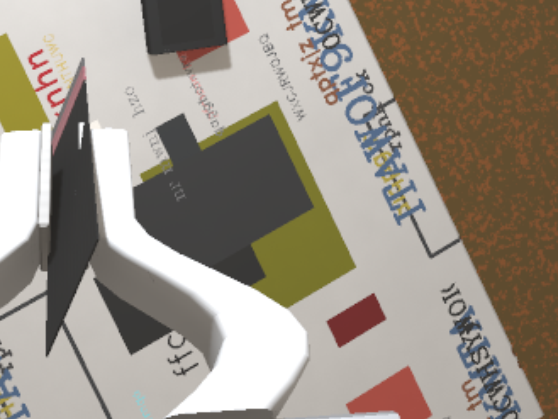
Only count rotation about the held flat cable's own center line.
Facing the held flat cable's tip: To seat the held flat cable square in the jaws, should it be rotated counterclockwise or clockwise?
clockwise
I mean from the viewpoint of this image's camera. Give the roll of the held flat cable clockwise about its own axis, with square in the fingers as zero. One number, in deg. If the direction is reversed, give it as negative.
20
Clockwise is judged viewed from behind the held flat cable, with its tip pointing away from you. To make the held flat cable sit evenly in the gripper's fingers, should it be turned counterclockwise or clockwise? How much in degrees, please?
counterclockwise, 20°
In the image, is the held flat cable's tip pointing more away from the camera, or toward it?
away
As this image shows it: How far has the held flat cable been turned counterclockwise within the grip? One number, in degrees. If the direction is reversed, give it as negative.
-20
